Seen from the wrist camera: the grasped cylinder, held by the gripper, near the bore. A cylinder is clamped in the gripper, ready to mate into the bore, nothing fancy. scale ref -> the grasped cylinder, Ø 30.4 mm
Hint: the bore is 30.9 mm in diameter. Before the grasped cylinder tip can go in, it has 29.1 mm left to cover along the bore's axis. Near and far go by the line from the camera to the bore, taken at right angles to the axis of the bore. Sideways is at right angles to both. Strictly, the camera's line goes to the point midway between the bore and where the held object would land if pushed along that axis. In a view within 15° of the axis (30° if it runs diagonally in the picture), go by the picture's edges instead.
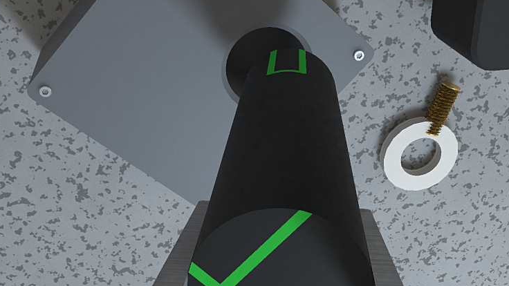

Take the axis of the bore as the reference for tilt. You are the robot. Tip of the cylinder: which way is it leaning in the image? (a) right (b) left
a
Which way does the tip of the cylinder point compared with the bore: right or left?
Right
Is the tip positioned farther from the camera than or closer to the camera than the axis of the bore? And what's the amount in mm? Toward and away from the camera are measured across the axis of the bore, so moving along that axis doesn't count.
closer, 1 mm
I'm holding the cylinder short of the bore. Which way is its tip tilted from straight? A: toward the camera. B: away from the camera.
B
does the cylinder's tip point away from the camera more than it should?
yes
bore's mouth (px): [268, 69]
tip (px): [289, 93]
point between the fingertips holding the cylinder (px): [283, 215]
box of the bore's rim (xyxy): [226, 28, 308, 107]
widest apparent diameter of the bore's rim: 84 px
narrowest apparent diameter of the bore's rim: 77 px
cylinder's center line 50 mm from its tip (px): [286, 148]
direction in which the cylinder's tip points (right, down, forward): [0.06, -0.36, 0.93]
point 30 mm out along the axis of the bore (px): [285, 100]
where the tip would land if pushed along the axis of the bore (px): [272, 63]
